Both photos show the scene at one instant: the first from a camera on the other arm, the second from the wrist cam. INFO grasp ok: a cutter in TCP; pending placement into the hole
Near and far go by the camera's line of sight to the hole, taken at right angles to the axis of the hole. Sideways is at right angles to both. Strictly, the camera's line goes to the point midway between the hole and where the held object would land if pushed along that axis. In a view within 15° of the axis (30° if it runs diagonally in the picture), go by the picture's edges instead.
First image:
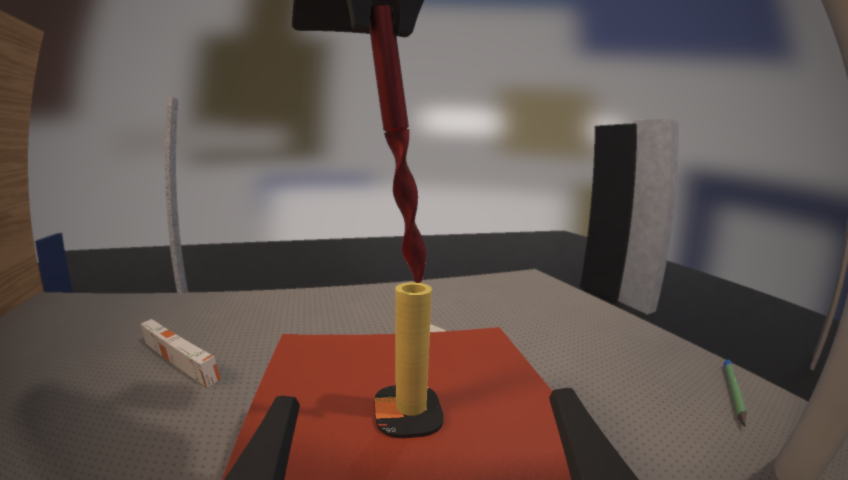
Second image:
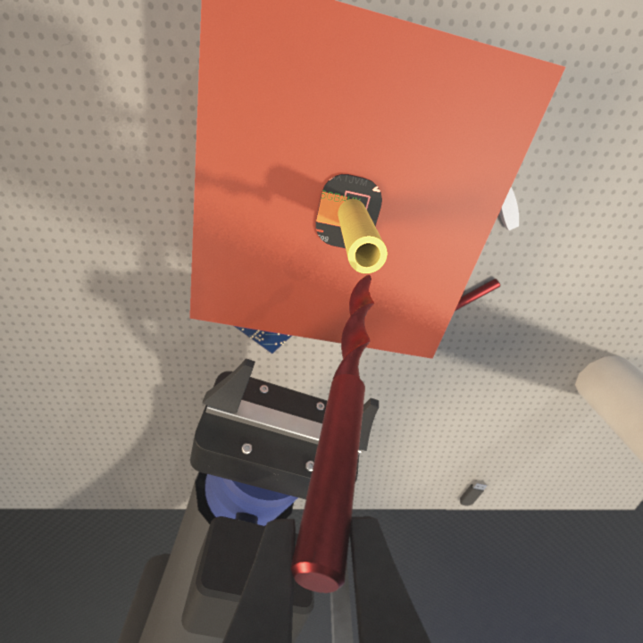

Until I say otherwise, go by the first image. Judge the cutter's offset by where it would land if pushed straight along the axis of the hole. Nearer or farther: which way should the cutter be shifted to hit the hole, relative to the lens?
Farther

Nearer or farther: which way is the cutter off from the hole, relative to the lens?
Nearer

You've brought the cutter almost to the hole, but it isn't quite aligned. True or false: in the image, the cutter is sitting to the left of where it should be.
False

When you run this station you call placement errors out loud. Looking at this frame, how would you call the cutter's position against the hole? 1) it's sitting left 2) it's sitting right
2

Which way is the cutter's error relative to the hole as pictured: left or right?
Right

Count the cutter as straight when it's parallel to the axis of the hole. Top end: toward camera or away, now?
toward

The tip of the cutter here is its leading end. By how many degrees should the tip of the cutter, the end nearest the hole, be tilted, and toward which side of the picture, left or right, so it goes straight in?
9.3° to the left

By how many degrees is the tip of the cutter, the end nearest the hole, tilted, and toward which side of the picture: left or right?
9.3° to the right
